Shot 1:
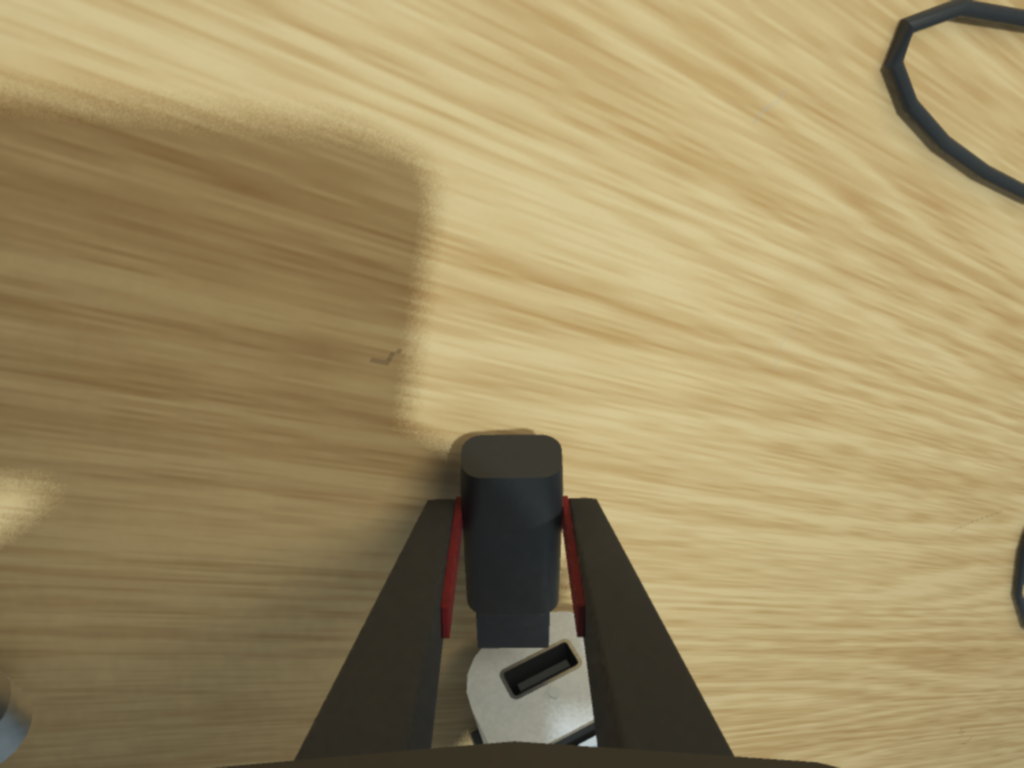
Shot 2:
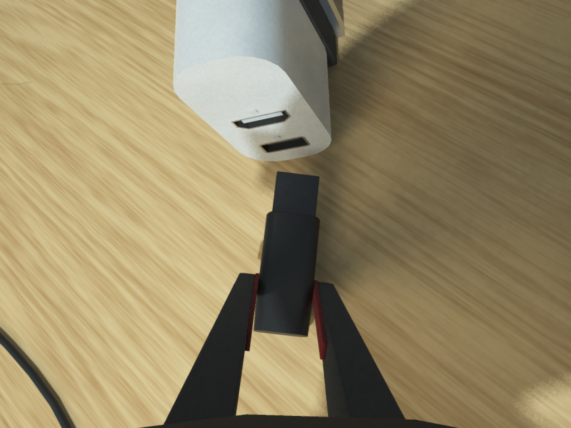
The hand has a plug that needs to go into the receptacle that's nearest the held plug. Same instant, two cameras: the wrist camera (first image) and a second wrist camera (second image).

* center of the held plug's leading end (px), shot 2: (297, 175)
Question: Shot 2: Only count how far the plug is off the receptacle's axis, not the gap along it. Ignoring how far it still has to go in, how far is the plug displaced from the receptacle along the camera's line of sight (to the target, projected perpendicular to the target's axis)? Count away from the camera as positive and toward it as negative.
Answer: +1 mm
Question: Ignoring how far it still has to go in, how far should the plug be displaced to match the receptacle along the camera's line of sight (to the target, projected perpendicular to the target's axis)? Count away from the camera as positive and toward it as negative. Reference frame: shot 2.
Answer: -1 mm
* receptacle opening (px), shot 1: (540, 668)
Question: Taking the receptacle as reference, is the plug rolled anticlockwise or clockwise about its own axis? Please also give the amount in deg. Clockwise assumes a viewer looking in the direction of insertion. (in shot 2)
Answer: 25 degrees clockwise
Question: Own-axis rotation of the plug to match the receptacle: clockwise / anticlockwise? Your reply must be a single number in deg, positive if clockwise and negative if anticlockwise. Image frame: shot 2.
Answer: -25
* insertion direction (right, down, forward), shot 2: [-0.03, -0.95, 0.32]
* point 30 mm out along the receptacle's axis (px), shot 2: (287, 246)
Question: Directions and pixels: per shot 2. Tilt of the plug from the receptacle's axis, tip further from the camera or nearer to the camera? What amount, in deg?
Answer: 4 degrees nearer
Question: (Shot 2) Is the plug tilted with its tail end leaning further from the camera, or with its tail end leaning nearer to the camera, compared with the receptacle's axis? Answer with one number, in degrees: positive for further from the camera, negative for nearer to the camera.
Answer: +4
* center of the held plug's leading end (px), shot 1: (513, 637)
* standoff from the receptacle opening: 9 mm
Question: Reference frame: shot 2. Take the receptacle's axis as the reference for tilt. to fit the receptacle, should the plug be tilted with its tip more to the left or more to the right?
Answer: left
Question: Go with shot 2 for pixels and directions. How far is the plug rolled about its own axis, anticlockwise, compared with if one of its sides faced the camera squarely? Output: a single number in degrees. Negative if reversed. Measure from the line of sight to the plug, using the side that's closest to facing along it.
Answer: -3
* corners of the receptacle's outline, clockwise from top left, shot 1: (502, 673), (565, 640), (579, 663), (514, 697)
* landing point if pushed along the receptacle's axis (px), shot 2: (296, 146)
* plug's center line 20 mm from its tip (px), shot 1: (512, 562)
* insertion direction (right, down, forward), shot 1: [0.13, 0.69, 0.72]
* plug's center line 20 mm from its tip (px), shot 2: (290, 244)
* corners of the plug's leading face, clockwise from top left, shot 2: (276, 170), (319, 176), (317, 181), (276, 175)
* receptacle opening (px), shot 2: (284, 144)
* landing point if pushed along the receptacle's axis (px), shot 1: (520, 664)
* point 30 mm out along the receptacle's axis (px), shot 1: (518, 572)
